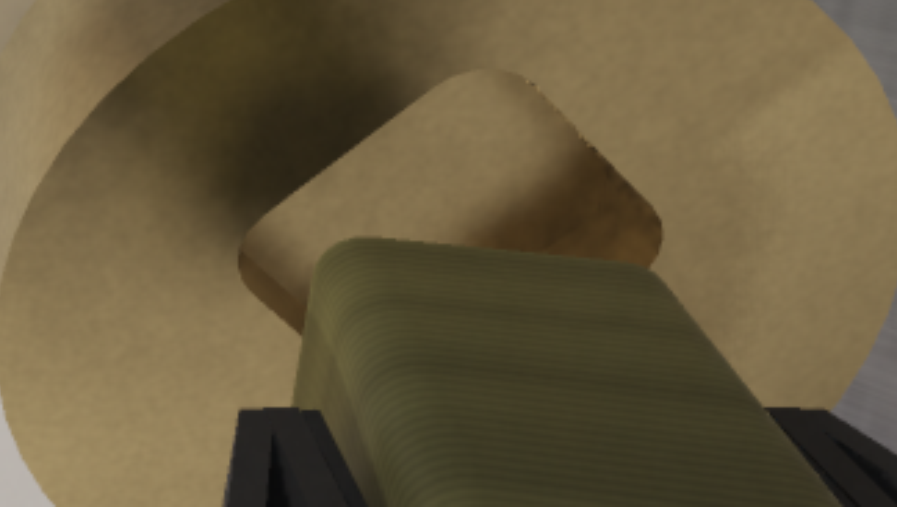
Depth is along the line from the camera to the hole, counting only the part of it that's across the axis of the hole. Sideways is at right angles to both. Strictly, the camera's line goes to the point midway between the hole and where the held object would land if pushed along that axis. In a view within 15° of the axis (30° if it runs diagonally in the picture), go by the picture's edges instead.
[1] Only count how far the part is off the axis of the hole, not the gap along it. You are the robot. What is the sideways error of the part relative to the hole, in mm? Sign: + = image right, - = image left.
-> -3.7 mm

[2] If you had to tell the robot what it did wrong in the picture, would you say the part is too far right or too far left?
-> I'd say it's too far left.

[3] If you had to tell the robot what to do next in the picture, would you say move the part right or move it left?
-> I'd say move it right.

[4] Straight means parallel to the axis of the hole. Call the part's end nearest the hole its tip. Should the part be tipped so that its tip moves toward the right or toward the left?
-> Its tip should move toward the left.

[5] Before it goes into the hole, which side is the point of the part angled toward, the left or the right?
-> It's angled toward the right.

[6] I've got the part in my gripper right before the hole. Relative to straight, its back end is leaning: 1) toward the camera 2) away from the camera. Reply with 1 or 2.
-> 1
